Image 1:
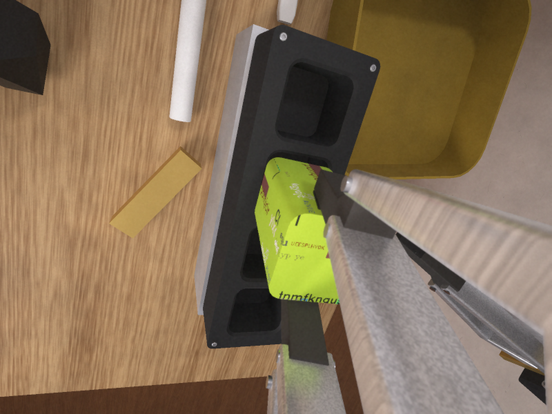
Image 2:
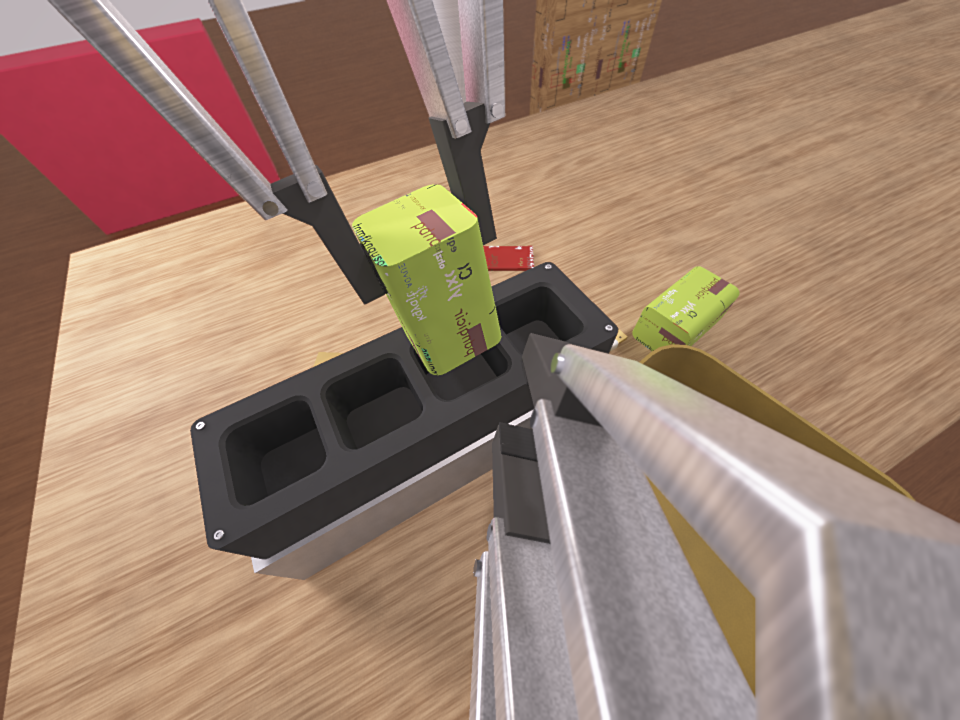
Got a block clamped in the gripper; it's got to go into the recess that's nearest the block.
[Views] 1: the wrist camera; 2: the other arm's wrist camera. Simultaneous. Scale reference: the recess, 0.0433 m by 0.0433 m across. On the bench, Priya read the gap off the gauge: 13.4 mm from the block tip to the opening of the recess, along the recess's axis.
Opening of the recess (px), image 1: (294, 188)
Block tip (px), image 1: (293, 194)
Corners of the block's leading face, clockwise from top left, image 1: (269, 155), (336, 169), (314, 228), (252, 218)
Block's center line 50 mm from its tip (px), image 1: (315, 239)
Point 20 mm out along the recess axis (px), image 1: (306, 199)
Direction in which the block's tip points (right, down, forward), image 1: [-0.15, -0.45, 0.88]
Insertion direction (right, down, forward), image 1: [-0.30, -0.40, 0.87]
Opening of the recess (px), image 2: (459, 355)
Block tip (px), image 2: (452, 334)
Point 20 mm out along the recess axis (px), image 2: (456, 334)
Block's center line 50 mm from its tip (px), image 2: (425, 258)
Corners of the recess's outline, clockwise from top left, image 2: (408, 345), (474, 314), (513, 366), (442, 403)
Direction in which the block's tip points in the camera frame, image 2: [0.18, 0.60, 0.78]
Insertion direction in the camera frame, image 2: [0.04, 0.55, 0.84]
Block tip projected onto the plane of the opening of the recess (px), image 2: (454, 348)
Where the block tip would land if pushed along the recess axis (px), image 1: (286, 187)

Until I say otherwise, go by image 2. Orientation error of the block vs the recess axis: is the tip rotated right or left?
Right

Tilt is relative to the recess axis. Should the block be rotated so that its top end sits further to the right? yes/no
yes

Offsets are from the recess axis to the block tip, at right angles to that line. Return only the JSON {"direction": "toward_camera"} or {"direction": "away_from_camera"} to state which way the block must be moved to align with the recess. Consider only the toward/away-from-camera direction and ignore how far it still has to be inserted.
{"direction": "toward_camera"}

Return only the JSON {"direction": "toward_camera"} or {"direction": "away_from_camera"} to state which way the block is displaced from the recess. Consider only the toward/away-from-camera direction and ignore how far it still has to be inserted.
{"direction": "away_from_camera"}

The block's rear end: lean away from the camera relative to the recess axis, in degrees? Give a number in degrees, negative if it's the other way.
6

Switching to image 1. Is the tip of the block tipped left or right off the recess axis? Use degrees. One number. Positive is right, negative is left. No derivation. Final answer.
9

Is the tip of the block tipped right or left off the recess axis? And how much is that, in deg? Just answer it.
Right, 9°

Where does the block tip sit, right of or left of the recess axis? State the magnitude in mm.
Left, 5.8 mm
